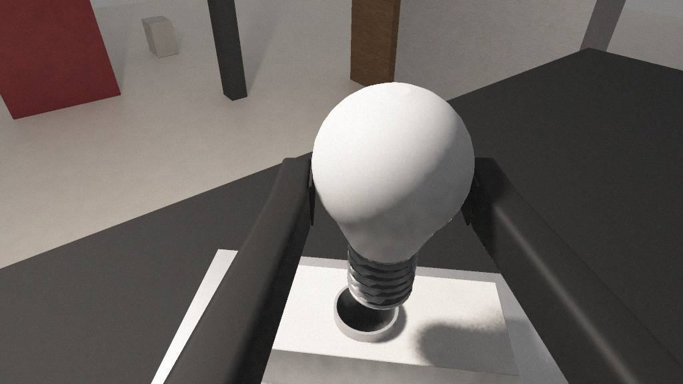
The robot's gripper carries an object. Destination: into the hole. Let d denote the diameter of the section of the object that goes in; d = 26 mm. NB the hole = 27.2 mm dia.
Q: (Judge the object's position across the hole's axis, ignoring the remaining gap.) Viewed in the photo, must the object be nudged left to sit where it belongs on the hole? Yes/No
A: Yes

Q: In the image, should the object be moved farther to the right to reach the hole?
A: No

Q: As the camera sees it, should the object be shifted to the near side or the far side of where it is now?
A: the far side
